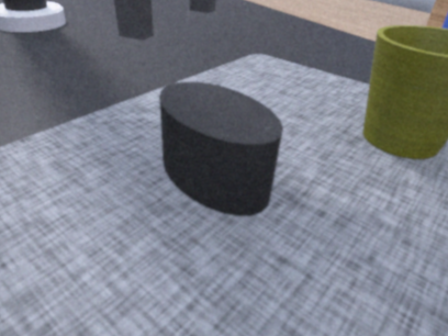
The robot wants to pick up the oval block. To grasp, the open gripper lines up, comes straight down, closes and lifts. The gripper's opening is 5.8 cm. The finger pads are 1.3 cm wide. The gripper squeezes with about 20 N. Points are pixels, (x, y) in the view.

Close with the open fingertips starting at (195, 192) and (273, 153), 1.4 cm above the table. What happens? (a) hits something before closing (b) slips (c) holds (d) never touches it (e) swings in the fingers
c
